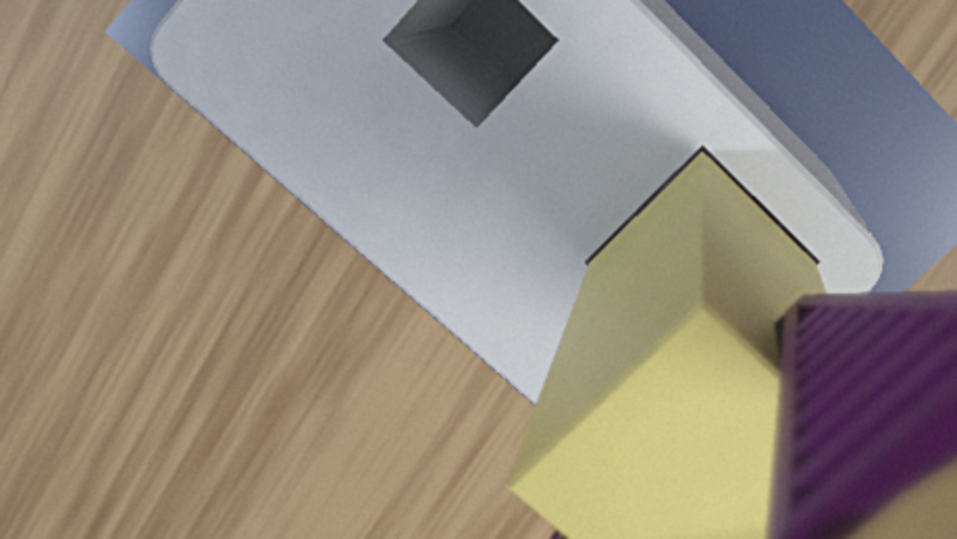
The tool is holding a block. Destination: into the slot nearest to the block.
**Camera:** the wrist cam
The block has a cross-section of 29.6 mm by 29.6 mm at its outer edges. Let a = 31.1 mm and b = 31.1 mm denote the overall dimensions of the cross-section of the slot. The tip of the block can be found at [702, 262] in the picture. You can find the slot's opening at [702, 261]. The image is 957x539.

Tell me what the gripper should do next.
It's lined up and straight, so guide it straight in.
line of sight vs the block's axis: 17 deg
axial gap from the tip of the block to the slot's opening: 0 mm
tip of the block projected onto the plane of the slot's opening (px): [702, 261]
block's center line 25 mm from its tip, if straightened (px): [702, 308]
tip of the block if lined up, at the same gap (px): [702, 262]
